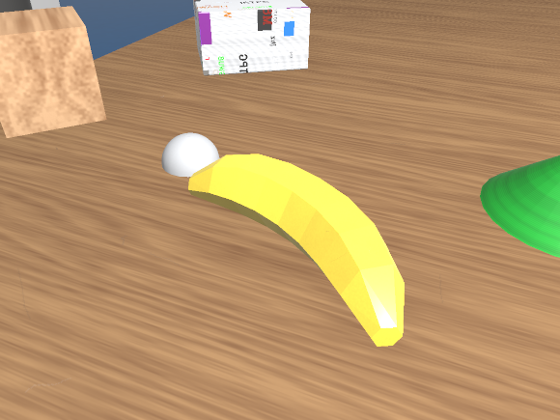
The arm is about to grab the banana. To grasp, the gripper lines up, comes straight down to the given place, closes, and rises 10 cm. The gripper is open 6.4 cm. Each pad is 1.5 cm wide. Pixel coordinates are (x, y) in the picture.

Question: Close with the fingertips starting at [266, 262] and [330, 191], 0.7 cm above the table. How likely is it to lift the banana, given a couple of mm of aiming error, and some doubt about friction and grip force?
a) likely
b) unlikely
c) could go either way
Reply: a
